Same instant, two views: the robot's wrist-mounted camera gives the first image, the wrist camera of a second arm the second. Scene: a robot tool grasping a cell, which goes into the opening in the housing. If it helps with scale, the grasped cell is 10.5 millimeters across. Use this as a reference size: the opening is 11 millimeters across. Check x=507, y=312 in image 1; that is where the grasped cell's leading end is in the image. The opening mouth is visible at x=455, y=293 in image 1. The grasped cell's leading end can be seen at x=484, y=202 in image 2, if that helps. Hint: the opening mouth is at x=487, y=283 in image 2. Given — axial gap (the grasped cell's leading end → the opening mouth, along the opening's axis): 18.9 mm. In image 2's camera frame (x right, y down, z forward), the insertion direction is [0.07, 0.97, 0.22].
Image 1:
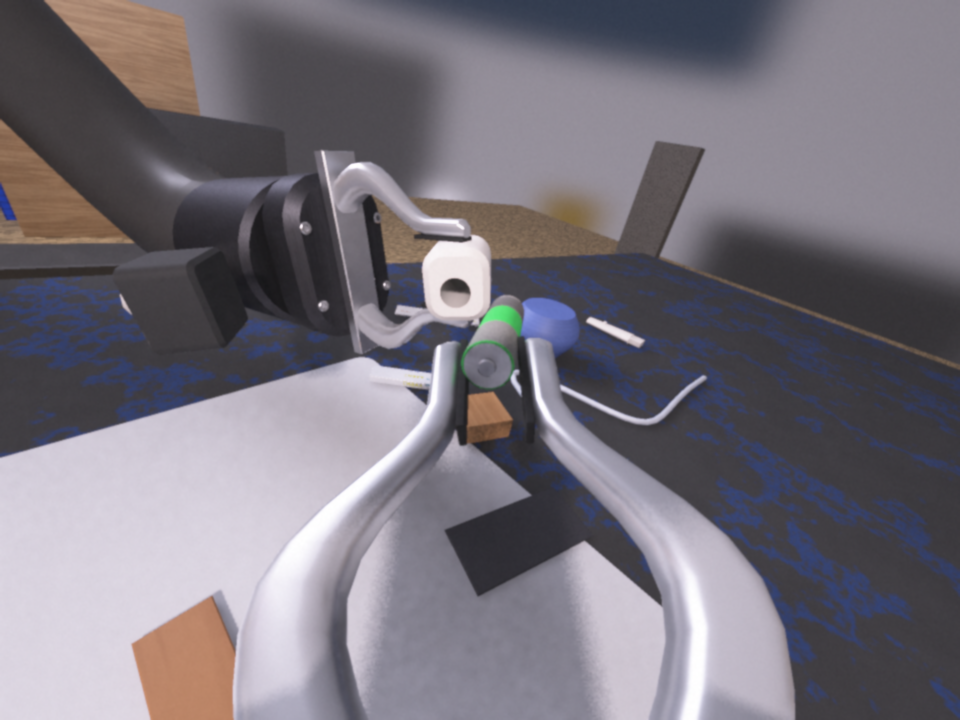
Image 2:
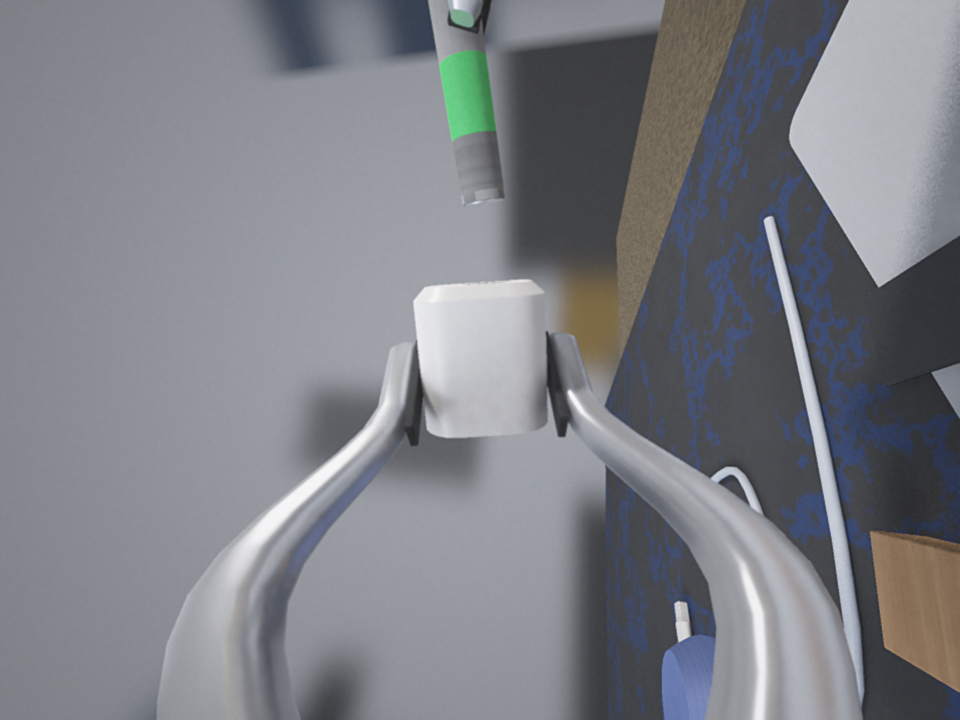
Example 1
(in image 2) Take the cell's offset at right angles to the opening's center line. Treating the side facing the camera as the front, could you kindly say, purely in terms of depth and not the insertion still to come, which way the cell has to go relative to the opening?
Toward the front
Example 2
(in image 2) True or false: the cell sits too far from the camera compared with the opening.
True
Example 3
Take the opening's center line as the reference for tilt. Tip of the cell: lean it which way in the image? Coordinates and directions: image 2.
Left
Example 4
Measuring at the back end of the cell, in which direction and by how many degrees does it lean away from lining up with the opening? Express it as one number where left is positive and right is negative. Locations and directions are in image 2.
+5.6°
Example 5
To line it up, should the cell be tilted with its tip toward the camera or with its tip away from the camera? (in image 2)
Tilt it 6.6° with its tip toward the camera.
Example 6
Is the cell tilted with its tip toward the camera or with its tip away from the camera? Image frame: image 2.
It's tilted 6.6° with its tip away from the camera.
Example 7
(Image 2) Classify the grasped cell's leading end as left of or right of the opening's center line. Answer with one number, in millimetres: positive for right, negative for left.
+0.3
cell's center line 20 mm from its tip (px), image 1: x=500, y=331
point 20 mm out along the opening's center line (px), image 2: x=481, y=179
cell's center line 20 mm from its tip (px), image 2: x=470, y=108
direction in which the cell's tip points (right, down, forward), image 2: [0.17, 0.93, 0.33]
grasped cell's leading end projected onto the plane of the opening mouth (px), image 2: x=489, y=281
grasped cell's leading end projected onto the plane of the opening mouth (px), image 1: x=506, y=293
